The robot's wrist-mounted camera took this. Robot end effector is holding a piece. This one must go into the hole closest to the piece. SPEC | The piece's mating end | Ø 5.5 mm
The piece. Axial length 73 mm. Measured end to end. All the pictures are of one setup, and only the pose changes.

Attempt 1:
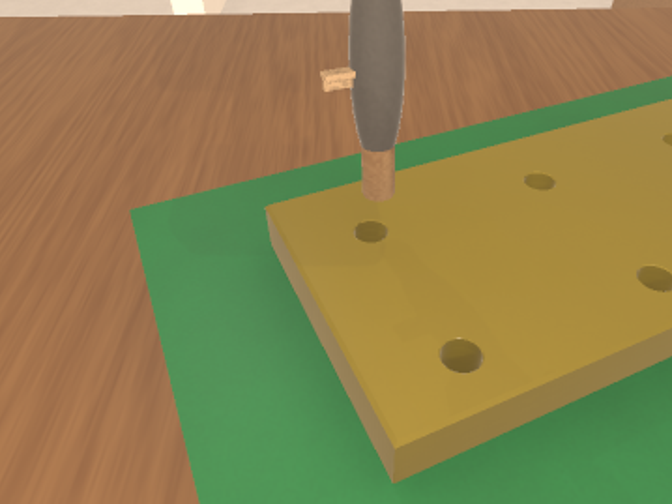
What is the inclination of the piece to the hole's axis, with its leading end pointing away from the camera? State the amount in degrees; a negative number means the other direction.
-5
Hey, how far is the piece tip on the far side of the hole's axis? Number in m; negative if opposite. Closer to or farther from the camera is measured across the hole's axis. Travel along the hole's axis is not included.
0.0007

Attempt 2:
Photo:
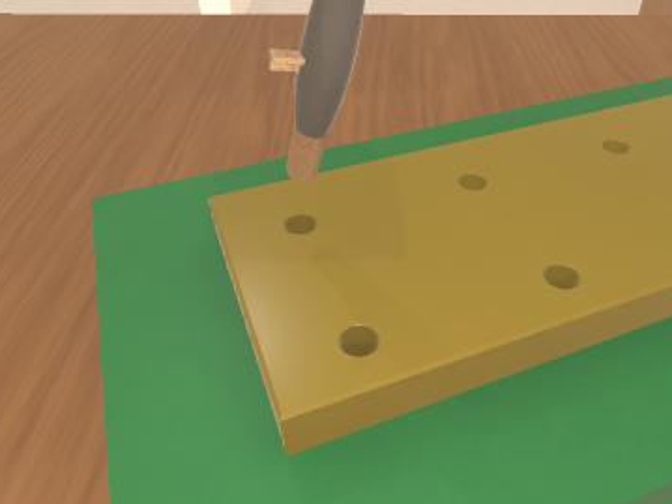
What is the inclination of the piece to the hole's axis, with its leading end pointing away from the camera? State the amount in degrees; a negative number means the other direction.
5
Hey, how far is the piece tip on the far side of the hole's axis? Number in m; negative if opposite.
-0.0002

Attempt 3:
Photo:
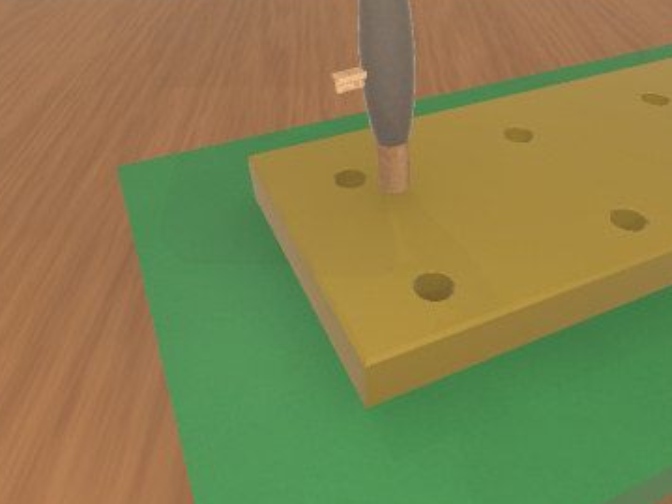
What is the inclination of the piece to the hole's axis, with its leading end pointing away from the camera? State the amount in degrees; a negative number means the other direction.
0
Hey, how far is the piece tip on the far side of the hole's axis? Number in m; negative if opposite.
-0.0046

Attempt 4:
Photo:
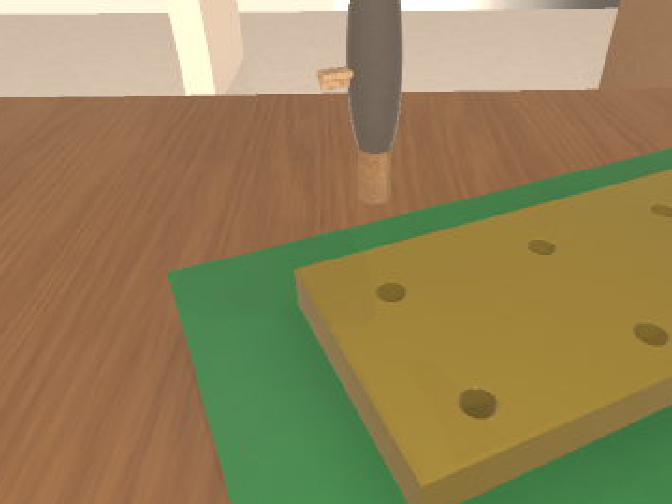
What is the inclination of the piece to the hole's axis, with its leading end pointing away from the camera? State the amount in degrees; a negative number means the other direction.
0
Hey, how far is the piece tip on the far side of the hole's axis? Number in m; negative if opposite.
-0.0031

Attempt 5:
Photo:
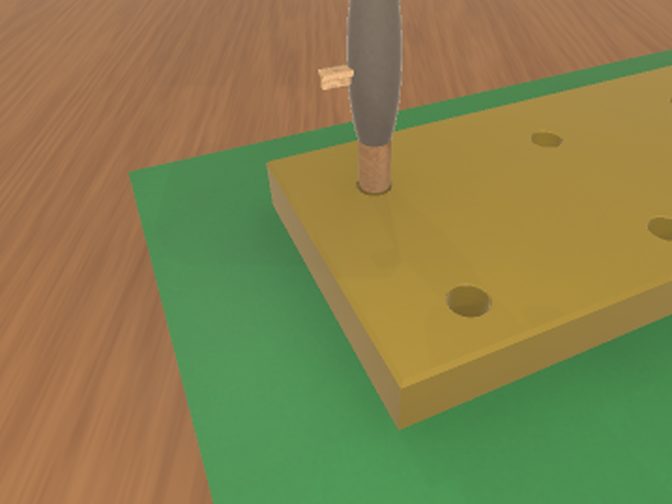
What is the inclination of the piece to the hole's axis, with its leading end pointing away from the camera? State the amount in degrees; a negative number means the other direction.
0
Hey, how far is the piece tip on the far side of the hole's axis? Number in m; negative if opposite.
0.0000

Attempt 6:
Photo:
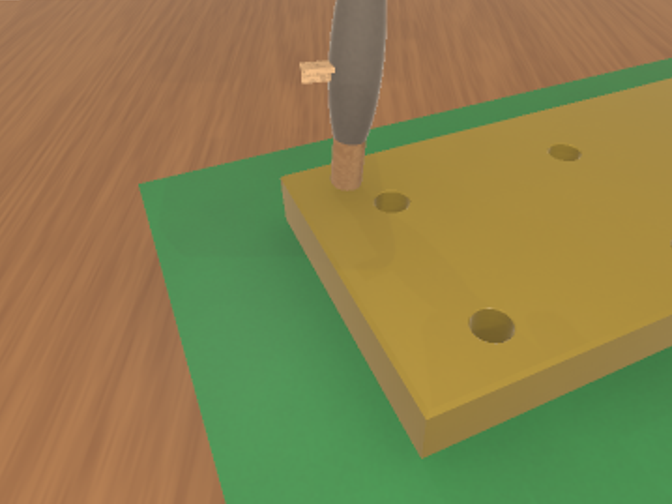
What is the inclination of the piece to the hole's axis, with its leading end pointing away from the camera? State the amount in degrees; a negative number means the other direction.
0
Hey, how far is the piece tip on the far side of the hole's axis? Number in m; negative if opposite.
0.0040
